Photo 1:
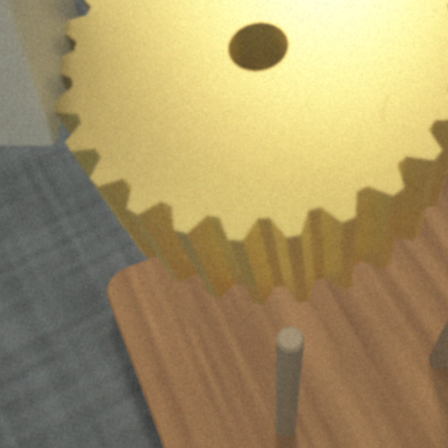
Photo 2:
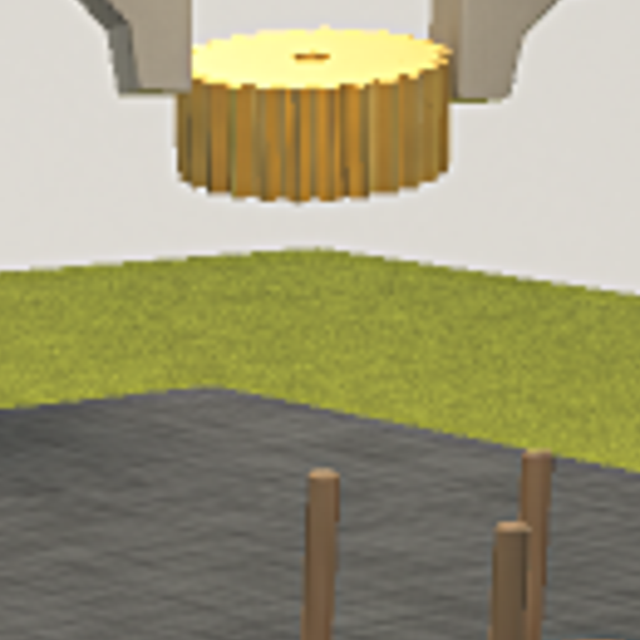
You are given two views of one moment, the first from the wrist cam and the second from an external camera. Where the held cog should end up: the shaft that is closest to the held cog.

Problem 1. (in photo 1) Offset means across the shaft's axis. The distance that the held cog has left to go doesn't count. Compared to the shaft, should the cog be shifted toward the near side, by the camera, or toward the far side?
Toward the near side, 4.3 mm.
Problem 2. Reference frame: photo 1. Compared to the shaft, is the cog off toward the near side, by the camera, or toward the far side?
Toward the far side, 4.3 mm.
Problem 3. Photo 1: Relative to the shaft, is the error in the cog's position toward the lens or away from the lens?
Away from the lens
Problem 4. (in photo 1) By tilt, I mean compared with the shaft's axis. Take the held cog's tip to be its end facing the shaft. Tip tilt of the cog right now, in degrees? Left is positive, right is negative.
-5°
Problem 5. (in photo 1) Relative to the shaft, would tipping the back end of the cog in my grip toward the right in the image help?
Yes
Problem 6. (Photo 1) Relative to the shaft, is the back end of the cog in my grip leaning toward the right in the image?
No
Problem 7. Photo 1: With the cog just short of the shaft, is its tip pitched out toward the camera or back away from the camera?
Back away from the camera
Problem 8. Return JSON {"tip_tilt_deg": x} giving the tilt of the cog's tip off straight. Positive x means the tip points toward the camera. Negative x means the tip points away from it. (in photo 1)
{"tip_tilt_deg": -9}
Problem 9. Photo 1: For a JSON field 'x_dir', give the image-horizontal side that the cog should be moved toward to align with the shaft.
right
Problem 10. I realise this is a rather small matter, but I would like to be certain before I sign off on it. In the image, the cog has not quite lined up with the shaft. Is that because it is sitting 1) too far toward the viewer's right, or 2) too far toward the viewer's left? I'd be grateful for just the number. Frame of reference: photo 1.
2
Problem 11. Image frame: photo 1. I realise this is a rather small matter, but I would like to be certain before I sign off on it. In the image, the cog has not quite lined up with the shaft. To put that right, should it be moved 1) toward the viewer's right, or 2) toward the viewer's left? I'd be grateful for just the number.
1
